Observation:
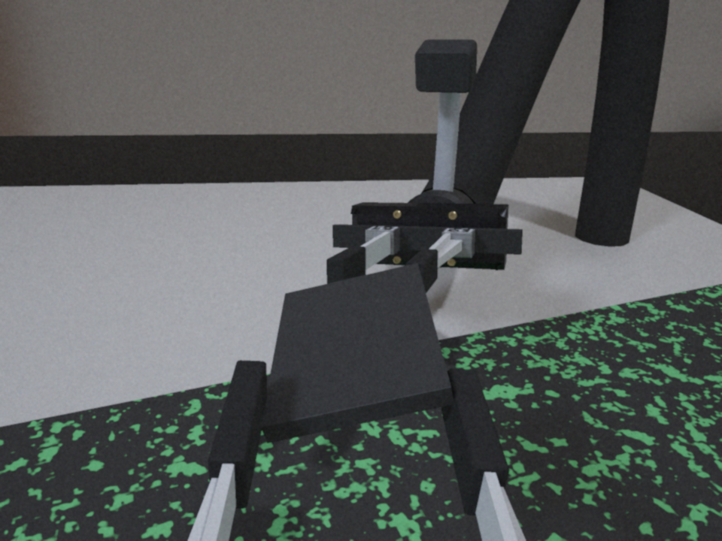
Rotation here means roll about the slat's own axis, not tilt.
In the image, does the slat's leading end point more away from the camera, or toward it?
Away

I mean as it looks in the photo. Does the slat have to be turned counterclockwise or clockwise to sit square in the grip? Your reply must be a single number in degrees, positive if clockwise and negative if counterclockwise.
18

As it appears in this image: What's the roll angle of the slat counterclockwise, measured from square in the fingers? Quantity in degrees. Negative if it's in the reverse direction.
18

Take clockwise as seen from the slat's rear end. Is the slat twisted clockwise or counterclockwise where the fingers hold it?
Counterclockwise

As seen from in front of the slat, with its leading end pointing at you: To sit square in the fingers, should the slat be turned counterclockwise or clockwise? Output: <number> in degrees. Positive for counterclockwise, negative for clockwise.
18
